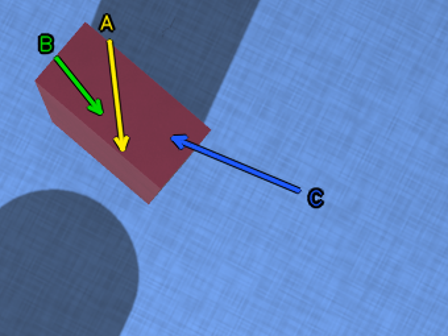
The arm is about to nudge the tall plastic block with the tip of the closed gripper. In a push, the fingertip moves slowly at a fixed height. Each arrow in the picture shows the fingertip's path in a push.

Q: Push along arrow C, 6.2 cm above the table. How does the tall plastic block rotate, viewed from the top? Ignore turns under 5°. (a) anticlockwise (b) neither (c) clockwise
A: b
